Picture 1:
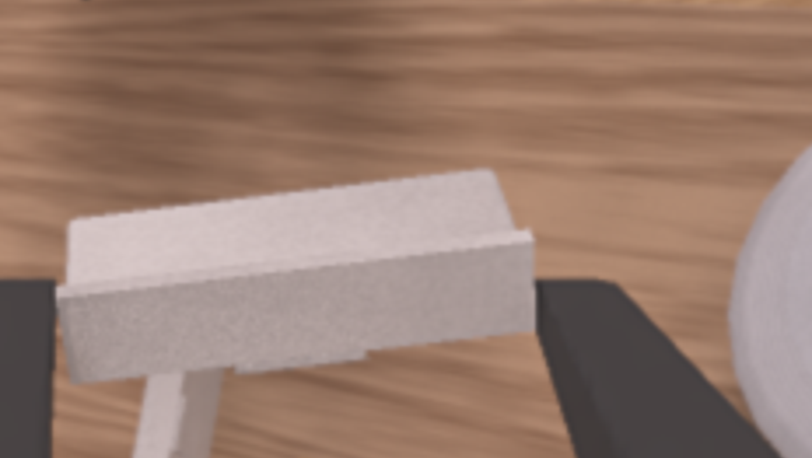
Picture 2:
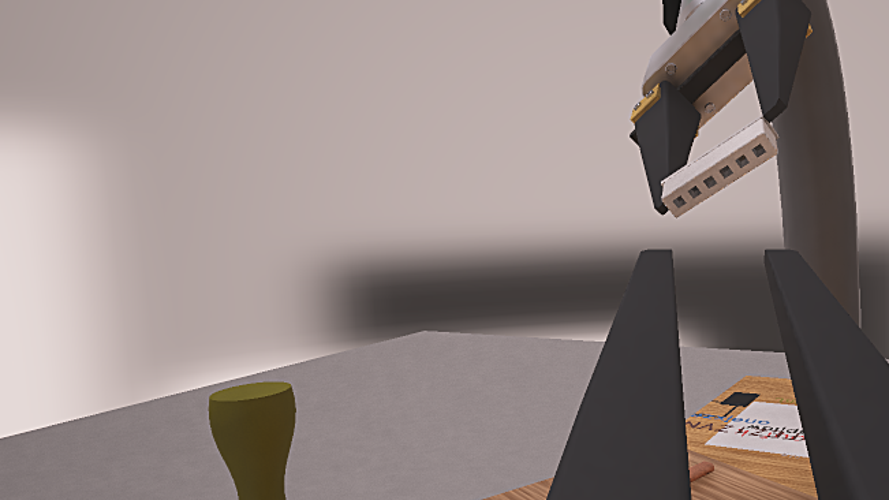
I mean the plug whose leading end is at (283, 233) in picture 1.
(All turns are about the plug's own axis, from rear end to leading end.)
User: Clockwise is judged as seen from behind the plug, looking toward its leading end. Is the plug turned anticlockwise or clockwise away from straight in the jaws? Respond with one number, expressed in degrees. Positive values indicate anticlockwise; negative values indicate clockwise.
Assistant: 8
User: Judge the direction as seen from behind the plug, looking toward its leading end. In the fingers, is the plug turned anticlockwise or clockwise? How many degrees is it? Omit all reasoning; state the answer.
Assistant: 8° anticlockwise
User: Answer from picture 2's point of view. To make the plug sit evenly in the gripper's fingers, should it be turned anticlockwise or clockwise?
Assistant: anticlockwise
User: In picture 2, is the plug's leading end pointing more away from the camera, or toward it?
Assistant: toward
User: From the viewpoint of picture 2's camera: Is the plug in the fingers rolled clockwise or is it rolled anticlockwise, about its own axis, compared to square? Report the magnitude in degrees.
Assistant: 8° clockwise
